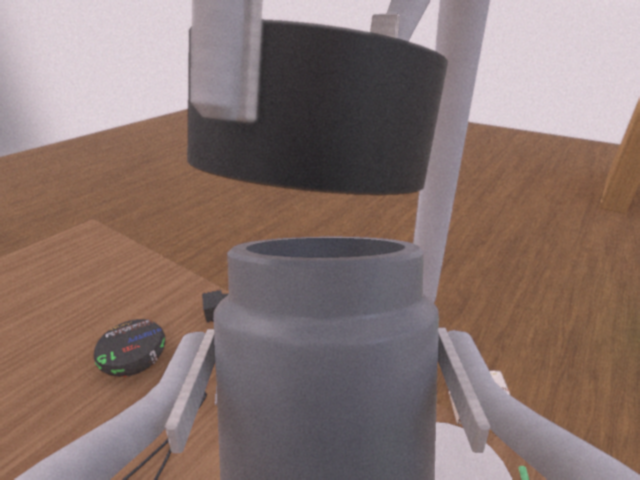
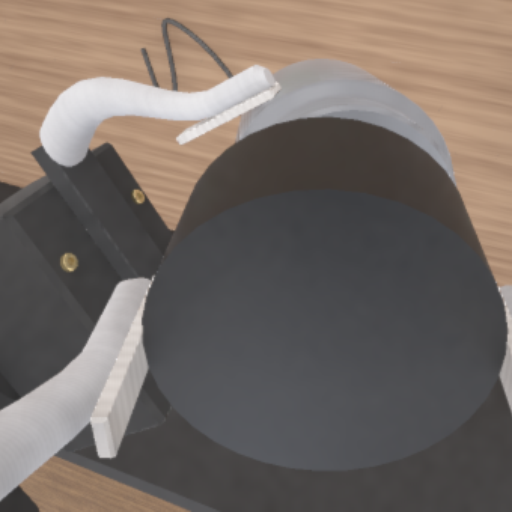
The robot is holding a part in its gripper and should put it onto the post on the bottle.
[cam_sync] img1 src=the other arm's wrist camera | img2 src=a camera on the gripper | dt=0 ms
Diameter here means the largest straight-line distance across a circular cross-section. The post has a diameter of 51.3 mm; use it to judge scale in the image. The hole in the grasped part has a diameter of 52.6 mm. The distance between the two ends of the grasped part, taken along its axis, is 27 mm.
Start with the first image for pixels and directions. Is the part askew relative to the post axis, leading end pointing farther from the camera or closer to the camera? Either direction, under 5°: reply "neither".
farther
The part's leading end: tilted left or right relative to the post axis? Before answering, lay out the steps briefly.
Leading end at (307, 171)
20 mm back along its center line: (316, 84)
If it were straight, that would be at (306, 86)
The difference has a component of 10.1 px right
At about 4.24 px/mm, that's 10.1 / 4.24 = 2.4 mm
Its rear end leans asin(2.4 / 20) = 7° that way, so its leading end points left
=> left
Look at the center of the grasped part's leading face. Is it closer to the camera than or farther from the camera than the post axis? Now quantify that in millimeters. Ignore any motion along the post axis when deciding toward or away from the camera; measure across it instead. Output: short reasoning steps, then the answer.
The first image: leading end at (307, 171), post at (325, 245)
The second image: leading end at (325, 249), post at (350, 216)
Let g be the gap along the axis, d the offset away from the first image's camera, and s the offset to the right in the first image
s ≈ -4.2 mm
In the first image it looks 18.4 mm out along the axis: 0.99 g + 0.12 d = 18.4
In the second image it looks -7.2 mm across the axis (right is positive): 0.99 d + 0.15 s = -7.2
Solving: g = 19.4 mm, d = -6.6 mm
=> 6.6 mm closer
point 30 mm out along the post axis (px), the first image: (324, 131)
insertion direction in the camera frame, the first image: [0.01, 0.99, 0.11]
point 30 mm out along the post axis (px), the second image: (374, 273)
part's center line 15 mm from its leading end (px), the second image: (324, 299)
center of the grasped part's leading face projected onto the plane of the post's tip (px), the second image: (316, 215)
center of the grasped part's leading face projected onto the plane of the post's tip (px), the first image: (308, 249)
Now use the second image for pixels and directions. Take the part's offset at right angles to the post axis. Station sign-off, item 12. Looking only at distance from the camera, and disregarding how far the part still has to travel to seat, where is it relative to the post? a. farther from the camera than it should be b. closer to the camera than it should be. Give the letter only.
b
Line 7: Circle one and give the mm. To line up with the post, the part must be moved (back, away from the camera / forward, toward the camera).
Back, away from the camera, 2.7 mm
